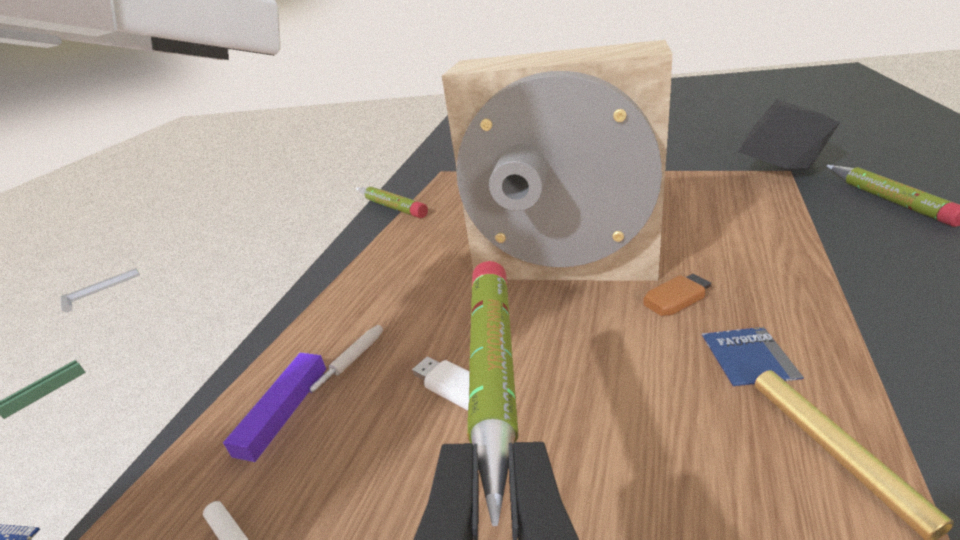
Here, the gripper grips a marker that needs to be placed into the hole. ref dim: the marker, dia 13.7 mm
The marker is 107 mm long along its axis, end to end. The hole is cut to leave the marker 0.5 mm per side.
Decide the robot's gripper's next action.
Tilt the marker's back end 11° left and 6° to the far side, pivoting on its leading end. Move the marker 3 mm left and 3 mm to the near side. Then slide it straight in.

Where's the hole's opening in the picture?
(515, 187)

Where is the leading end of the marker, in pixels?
(489, 274)

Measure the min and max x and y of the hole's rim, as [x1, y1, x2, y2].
[501, 174, 529, 199]

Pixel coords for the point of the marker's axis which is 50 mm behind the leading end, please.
(491, 355)

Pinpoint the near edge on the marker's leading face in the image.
(493, 262)

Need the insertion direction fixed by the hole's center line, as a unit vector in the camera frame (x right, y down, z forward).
[0.21, -0.54, 0.82]

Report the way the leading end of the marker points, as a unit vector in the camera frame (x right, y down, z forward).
[0.00, -0.51, 0.86]

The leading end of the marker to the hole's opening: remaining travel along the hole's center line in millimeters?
79 mm

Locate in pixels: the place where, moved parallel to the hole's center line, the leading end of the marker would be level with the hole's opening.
(518, 193)

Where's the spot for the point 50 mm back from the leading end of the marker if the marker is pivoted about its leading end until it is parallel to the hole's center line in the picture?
(459, 358)
